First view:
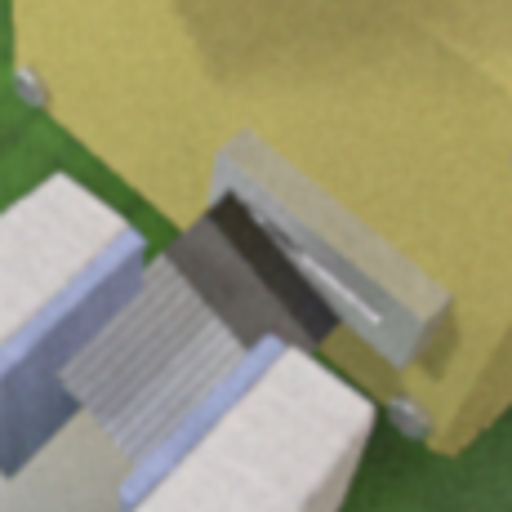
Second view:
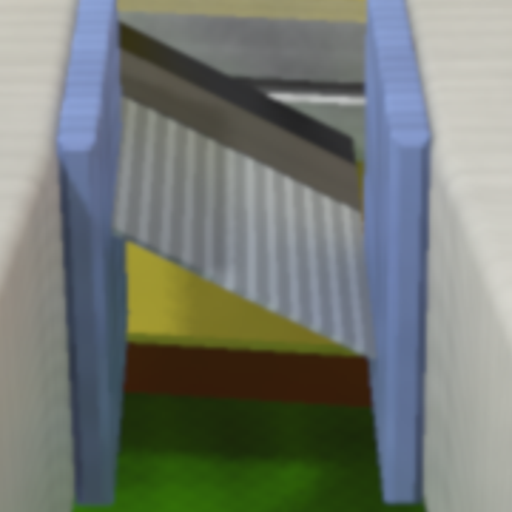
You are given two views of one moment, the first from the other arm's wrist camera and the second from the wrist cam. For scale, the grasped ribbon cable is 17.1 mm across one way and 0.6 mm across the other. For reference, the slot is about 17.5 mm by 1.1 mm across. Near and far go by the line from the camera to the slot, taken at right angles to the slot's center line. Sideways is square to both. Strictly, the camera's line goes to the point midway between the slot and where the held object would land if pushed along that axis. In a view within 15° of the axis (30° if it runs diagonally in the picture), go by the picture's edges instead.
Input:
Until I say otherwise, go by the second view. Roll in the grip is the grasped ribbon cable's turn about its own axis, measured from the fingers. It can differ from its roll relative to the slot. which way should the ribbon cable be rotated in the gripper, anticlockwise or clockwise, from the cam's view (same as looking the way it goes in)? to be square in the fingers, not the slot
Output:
anticlockwise
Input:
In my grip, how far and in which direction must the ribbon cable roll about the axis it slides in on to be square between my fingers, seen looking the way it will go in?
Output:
30° counterclockwise
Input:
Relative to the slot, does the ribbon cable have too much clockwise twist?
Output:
Yes.
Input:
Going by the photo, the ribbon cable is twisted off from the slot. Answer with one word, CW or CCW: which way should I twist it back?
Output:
CCW
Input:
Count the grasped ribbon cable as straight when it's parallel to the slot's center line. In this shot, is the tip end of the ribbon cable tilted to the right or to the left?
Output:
It's tilted to the left.
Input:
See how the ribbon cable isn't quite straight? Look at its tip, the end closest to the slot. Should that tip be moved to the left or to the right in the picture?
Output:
Right
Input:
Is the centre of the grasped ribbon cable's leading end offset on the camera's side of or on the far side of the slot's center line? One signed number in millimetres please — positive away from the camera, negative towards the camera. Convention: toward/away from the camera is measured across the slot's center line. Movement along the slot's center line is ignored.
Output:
-1
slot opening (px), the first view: (308, 259)
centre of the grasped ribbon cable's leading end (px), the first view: (286, 254)
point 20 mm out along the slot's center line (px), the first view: (163, 384)
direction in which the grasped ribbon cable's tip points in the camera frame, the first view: [0.69, -0.64, 0.34]
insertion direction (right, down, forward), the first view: [0.74, -0.59, 0.33]
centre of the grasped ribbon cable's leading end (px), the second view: (233, 82)
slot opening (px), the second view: (258, 87)
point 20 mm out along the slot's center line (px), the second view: (237, 233)
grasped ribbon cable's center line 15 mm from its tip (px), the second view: (233, 193)
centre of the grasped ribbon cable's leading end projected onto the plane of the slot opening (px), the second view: (235, 70)
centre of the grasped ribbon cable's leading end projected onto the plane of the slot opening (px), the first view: (299, 243)
